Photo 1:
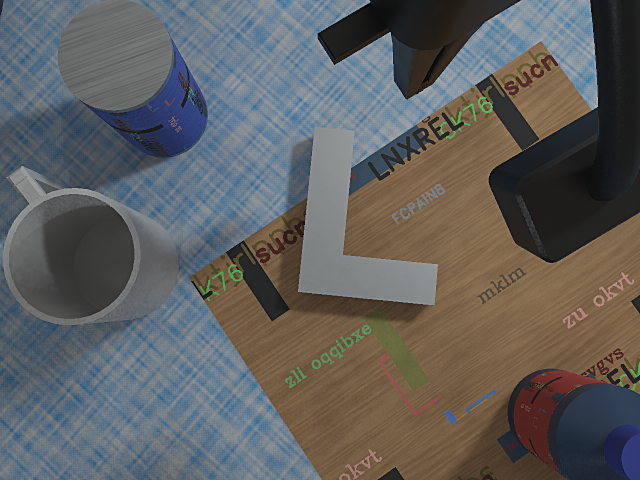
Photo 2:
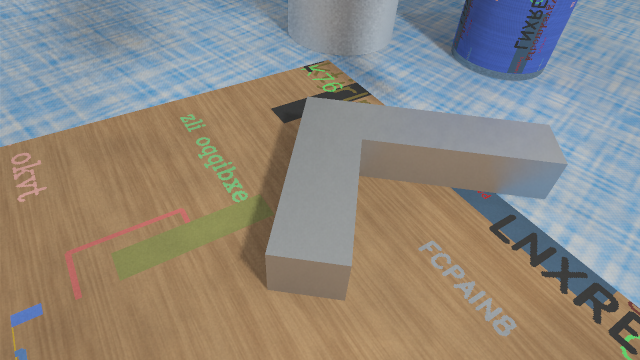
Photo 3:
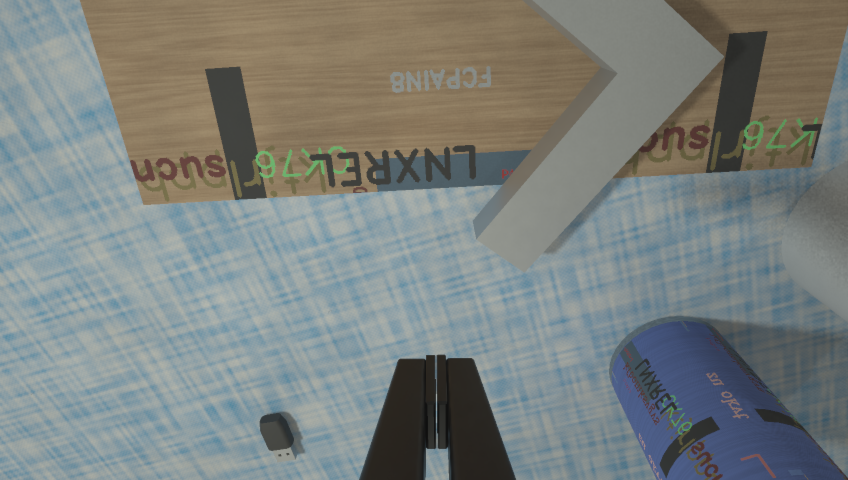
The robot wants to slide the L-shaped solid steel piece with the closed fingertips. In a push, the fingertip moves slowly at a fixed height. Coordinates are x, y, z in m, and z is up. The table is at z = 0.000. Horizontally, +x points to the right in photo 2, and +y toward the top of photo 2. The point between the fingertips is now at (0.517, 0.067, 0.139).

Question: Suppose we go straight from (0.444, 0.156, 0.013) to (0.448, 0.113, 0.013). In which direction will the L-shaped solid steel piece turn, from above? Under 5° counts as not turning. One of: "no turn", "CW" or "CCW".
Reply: no turn
